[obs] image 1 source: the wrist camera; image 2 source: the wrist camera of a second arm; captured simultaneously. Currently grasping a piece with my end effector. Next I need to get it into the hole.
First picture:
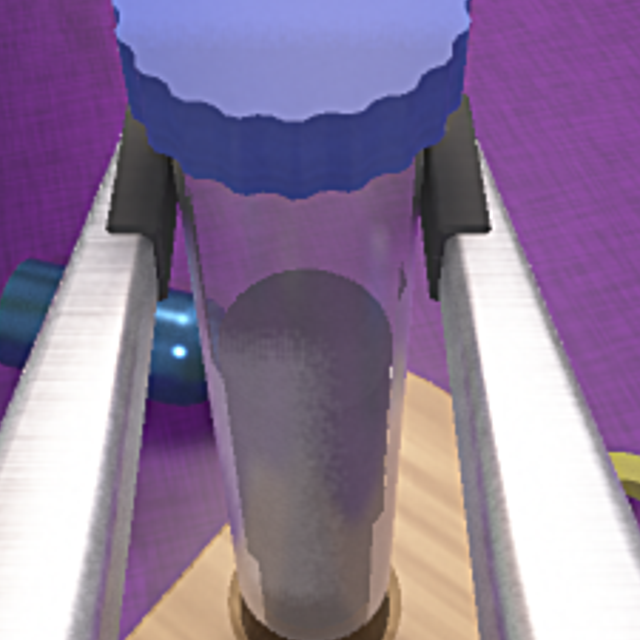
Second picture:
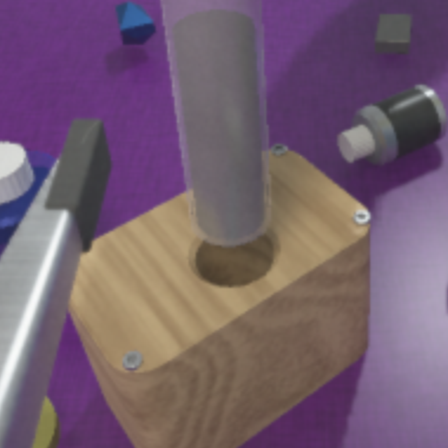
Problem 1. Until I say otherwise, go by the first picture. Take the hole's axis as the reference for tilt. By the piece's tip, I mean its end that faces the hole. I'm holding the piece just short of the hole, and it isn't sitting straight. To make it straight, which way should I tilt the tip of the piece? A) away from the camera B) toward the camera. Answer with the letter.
B
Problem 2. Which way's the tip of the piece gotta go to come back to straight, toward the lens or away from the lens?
Toward
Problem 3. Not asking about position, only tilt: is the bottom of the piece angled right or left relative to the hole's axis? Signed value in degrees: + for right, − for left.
1
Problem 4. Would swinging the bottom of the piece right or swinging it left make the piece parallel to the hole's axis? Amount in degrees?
Left, 1°
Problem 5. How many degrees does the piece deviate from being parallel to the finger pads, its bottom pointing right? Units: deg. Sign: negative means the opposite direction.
1
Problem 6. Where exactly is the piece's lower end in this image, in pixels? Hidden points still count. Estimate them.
(313, 566)
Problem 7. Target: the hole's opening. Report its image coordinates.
(314, 598)
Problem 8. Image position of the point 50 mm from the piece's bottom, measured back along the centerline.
(307, 412)
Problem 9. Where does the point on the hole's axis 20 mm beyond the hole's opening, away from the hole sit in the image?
(316, 541)
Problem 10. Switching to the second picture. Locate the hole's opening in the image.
(234, 251)
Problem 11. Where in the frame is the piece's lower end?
(231, 220)
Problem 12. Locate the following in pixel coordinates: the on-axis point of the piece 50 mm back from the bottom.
(219, 85)
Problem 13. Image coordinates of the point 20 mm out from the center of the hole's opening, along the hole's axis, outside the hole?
(226, 207)
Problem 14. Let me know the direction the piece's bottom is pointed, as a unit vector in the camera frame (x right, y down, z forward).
[0.03, 0.81, 0.59]
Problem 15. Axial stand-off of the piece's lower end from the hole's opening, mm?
13.6 mm
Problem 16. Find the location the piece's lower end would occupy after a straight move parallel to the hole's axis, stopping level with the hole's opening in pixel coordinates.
(236, 249)
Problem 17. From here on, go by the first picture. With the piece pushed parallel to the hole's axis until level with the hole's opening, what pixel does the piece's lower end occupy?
(313, 604)
